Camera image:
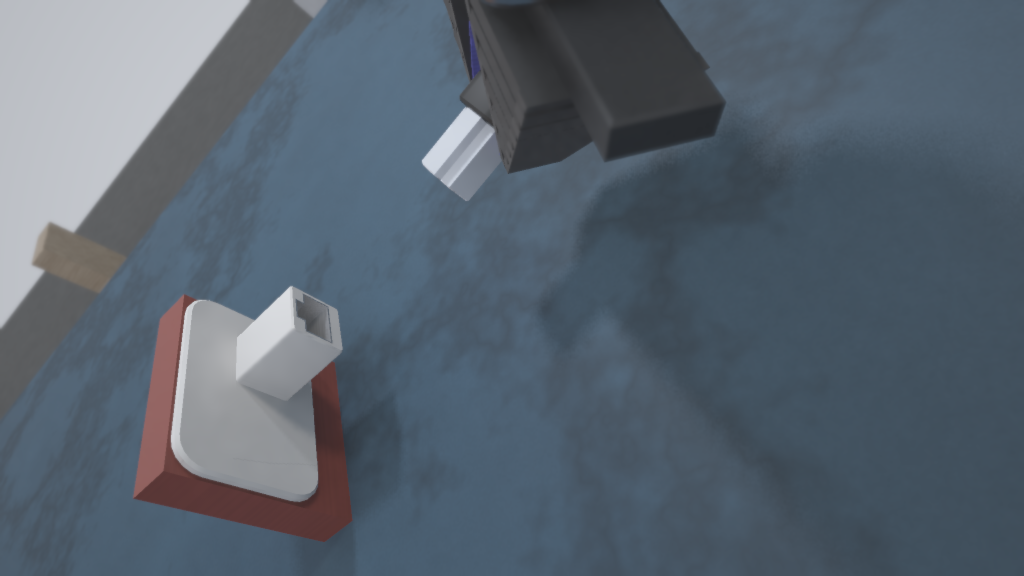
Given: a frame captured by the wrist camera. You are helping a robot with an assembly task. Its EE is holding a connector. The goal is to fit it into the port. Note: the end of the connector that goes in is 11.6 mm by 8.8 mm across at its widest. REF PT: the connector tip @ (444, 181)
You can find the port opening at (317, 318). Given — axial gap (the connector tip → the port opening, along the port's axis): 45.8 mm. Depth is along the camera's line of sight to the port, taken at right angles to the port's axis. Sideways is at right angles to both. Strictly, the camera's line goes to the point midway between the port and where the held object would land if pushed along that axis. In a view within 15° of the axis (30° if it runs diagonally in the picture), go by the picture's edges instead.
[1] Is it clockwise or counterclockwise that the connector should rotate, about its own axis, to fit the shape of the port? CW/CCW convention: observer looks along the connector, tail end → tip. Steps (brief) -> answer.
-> Across its tip, its midline runs from (431, 172) to (456, 191)
Matched to the port, that would run from (429, 170) to (458, 193)
So it's rolled about 12° counterclockwise
=> clockwise
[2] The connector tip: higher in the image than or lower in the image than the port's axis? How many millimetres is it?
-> 3.0 mm higher
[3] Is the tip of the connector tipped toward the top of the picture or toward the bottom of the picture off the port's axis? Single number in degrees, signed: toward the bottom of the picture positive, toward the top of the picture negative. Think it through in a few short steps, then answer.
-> Tip at (444, 181)
10 mm back along its center line: (474, 144)
If it were straight, that would be at (478, 149)
The difference has a component of 6.5 px toward the top of the picture
At about 4.93 px/mm, that's 6.5 / 4.93 = 1.3 mm
Its tail end leans asin(1.3 / 10) = 7° that way, so its tip points toward the bottom of the picture
=> 7
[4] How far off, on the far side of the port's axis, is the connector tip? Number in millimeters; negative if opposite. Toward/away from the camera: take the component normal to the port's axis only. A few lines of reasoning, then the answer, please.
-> Tip at (444, 181), port at (317, 318)
Gap along the axis ≈ 45.8 mm
Pushed straight in, it lands at (303, 313)
Its miss has a component of 6.1 px to the near side
Scale that way ≈ 2.3 px/mm
Offset = 6.1 / 2.3 = 2.7 mm
=> -2.7
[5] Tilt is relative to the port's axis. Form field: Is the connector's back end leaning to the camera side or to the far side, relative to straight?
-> The back end leans 12° to the far side.
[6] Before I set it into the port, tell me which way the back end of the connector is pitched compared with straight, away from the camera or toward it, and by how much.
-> Away from the camera by 12°
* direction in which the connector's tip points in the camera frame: [-0.65, 0.75, 0.11]
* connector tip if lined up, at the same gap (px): (456, 190)
